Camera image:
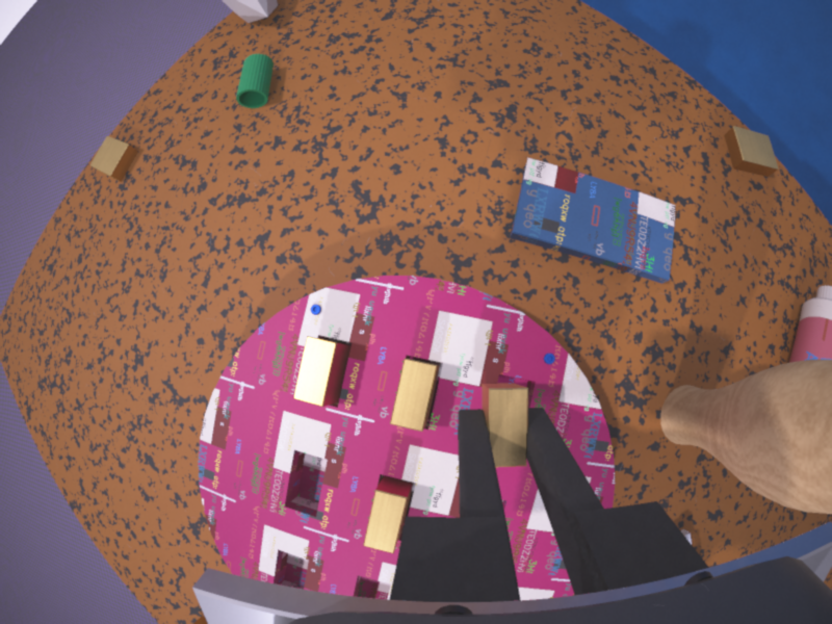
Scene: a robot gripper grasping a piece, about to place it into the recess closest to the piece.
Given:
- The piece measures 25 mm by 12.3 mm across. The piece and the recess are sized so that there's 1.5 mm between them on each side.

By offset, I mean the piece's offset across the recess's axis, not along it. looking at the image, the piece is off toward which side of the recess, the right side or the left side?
the left side
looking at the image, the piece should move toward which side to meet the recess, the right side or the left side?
the right side
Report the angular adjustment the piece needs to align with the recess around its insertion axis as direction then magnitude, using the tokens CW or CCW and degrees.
CW 12
